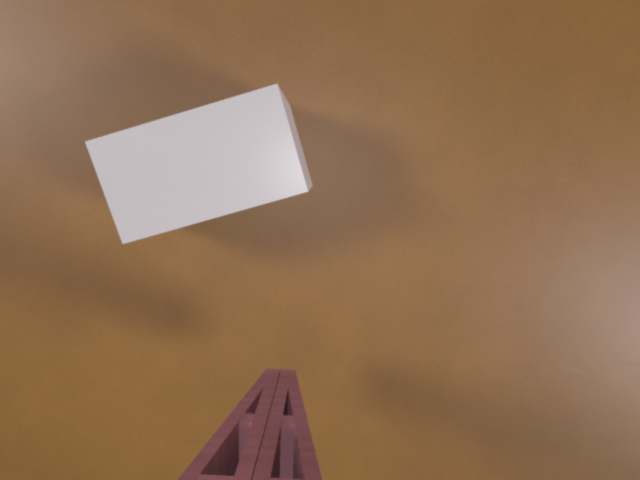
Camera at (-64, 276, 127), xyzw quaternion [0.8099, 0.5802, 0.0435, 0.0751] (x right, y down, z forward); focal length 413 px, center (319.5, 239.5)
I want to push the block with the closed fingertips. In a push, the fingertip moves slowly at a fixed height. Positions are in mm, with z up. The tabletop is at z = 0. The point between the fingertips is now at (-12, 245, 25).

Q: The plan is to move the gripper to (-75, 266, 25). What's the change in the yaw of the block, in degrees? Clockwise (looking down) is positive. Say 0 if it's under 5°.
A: -43

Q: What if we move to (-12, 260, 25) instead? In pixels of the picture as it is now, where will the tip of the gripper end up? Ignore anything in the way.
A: (332, 373)

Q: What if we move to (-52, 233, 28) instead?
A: (177, 270)
